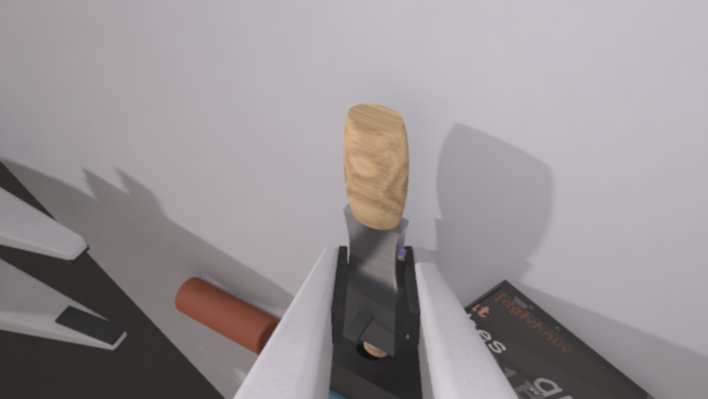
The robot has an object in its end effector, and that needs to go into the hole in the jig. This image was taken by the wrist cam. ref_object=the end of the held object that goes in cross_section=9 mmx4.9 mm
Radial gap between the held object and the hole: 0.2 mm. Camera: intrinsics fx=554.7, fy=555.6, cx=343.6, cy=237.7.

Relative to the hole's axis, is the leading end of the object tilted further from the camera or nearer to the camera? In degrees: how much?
0°

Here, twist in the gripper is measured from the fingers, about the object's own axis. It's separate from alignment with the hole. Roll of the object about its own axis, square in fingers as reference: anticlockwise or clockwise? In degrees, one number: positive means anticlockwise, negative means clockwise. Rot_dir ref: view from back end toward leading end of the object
-30

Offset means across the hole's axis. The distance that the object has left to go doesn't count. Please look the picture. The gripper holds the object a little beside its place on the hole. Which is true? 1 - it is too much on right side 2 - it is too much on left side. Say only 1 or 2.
1

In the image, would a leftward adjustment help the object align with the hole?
Yes

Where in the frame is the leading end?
(375, 349)

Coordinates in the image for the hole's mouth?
(368, 352)

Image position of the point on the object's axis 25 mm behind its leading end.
(375, 306)

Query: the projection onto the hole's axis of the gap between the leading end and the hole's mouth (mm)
1.6

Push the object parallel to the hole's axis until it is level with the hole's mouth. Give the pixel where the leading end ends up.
(375, 351)

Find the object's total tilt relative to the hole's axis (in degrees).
0
